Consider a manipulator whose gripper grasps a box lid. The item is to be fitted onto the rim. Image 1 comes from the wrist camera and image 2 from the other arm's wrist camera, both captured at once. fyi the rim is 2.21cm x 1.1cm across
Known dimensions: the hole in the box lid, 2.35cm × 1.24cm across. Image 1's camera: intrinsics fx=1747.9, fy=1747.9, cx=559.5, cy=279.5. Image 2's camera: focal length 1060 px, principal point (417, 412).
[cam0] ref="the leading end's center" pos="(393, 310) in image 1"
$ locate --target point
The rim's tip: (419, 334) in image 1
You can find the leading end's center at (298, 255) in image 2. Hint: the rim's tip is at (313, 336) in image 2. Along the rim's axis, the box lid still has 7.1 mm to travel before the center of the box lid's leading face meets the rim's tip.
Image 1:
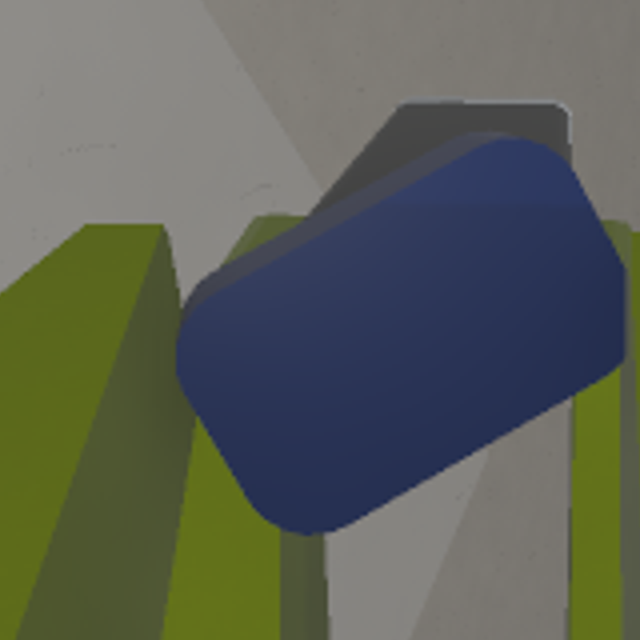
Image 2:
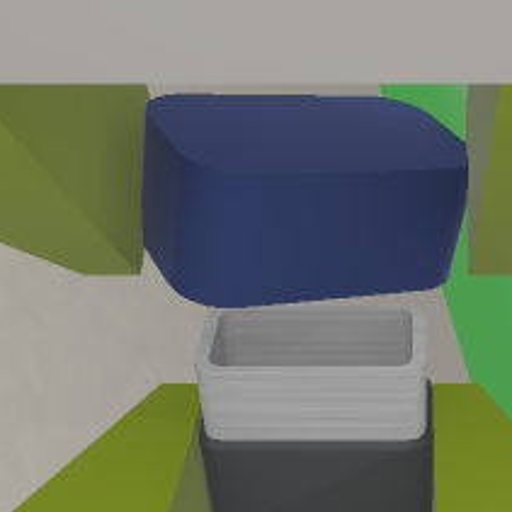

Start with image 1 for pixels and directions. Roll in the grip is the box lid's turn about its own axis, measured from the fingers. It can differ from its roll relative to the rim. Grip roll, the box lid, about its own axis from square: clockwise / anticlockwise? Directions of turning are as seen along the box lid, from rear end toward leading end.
Anticlockwise
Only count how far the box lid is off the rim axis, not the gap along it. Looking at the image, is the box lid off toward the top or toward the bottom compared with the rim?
It's off toward the top of the image.
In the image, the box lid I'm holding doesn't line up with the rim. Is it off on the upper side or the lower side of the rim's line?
upper
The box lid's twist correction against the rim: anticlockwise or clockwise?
The twist correction is clockwise.
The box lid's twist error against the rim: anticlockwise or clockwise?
The twist error is anticlockwise.
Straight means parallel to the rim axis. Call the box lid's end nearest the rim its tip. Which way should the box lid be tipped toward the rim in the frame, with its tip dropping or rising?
rising
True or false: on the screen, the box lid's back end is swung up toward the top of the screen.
True
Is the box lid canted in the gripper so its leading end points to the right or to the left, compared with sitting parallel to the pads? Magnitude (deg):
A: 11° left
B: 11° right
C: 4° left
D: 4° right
A
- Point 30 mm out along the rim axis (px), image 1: (378, 454)
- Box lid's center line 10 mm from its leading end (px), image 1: (409, 331)
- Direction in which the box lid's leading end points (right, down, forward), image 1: [-0.19, -0.12, 0.97]
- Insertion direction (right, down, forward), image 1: [0.00, -0.20, 0.98]
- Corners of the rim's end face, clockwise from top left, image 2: (209, 305), (425, 305), (426, 370), (191, 370)
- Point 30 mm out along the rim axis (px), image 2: (289, 31)
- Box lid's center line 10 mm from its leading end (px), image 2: (312, 158)
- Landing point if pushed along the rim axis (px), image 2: (303, 316)
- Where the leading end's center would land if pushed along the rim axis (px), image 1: (402, 289)
